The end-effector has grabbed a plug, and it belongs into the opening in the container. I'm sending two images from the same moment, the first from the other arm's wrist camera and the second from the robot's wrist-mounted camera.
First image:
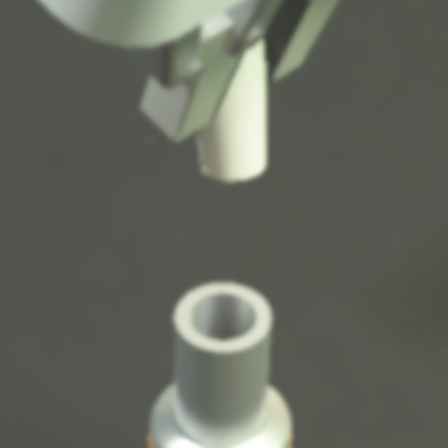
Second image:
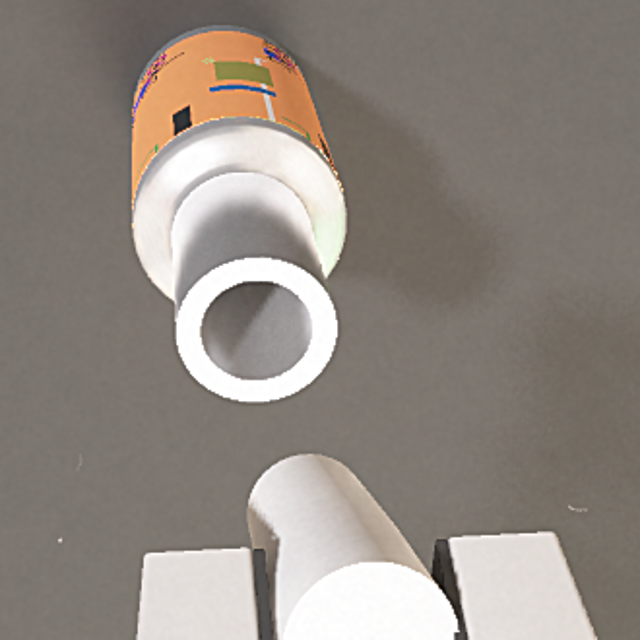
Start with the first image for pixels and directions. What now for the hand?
Swing the plug's back end 5 degrees to the right and 11 degrees toward the viewer, pivoting on its tip. Move the plug 1 mm to the left and 2 mm toward the viewer. Then slide it straight in.
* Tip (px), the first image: (233, 165)
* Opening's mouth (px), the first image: (223, 316)
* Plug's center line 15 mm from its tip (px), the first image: (228, 96)
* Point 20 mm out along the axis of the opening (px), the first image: (224, 245)
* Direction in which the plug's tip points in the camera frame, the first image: [0.06, 0.92, 0.39]
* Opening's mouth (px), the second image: (256, 331)
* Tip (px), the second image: (306, 512)
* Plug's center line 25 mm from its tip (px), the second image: (363, 630)
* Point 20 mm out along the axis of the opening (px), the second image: (269, 413)
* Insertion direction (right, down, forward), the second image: [0.00, -0.32, 0.95]
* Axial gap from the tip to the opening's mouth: 39 mm
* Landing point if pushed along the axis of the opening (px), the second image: (273, 329)
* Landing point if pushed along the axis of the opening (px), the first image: (229, 311)
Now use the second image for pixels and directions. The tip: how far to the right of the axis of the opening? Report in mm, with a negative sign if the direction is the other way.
+2
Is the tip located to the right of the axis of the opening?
Yes
